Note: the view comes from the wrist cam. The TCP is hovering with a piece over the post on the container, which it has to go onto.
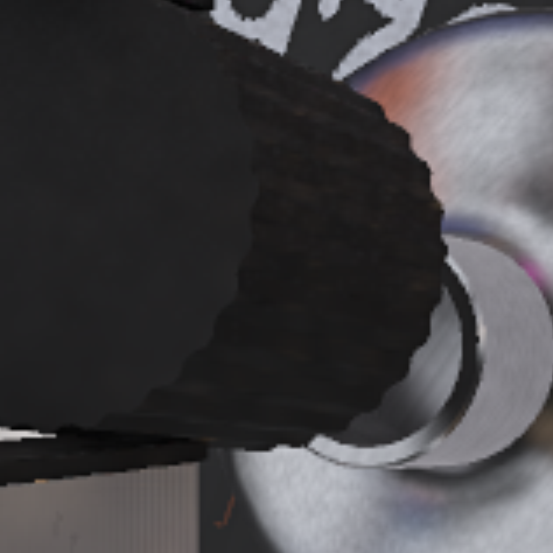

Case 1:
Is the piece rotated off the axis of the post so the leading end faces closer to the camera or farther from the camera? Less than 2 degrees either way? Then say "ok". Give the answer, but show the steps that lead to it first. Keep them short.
If it were straight, the piece would be seen about 26° from end-on
It's seen about 26° from end-on
Its rear end leans 26 - 26 = 0°
=> ok
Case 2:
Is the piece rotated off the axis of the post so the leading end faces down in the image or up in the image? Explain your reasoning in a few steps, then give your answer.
Leading end at (266,260)
20 mm back along its center line: (80,211)
If it were straight, that would be at (78,234)
The difference has a component of 22.9 px up in the image
At about 22.07 px/mm, that's 22.9 / 22.07 = 1.0 mm
Its rear end leans asin(1.0 / 20) = 3° that way, so its leading end points down in the image
=> Down
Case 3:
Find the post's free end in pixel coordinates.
(366,346)
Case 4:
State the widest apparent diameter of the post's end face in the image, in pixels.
246 px
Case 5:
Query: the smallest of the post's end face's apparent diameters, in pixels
227 px
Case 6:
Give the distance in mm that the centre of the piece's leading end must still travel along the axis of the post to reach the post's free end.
14.0 mm
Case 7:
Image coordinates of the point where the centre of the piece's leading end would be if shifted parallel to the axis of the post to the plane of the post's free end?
(368,274)
